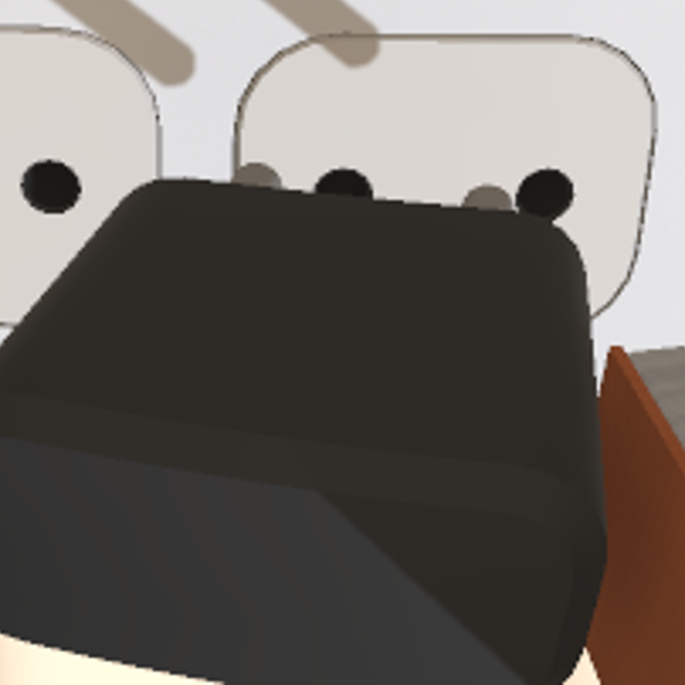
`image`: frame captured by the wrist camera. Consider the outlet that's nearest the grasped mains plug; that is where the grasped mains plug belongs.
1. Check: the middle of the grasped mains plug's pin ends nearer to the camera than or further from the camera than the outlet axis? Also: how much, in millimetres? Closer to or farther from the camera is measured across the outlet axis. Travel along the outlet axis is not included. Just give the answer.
nearer, 7.7 mm

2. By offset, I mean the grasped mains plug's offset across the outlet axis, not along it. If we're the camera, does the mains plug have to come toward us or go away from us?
away from us

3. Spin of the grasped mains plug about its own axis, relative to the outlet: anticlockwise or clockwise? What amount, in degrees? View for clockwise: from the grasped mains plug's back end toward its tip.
clockwise, 1°

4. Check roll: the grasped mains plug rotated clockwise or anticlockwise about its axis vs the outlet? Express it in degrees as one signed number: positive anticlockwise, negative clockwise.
-1

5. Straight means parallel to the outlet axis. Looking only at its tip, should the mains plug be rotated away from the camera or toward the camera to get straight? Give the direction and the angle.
Toward the camera, 7°

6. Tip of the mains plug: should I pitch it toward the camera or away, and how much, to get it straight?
Toward, 7°

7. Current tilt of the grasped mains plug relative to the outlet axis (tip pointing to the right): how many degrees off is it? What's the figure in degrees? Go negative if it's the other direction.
9
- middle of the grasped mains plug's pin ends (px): [371, 197]
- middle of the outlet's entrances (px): [444, 196]
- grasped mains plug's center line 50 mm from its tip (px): [245, 574]
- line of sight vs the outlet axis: 27°

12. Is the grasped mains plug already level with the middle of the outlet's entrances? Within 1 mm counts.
no
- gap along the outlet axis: 11.9 mm
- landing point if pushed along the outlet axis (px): [362, 139]
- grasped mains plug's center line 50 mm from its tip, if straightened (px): [438, 642]
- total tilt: 12°
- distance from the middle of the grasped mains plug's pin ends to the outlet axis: 9.8 mm
